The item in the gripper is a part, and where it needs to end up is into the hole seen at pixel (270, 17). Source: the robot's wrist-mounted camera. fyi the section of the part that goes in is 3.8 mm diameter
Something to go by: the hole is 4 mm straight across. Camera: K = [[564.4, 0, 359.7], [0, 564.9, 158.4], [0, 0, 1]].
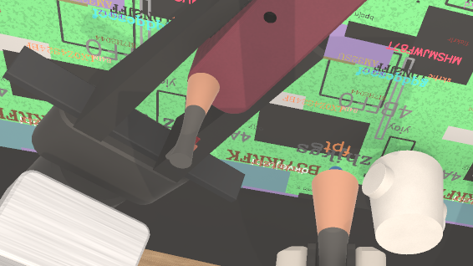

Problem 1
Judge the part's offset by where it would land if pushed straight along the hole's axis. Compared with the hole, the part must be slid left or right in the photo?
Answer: Left
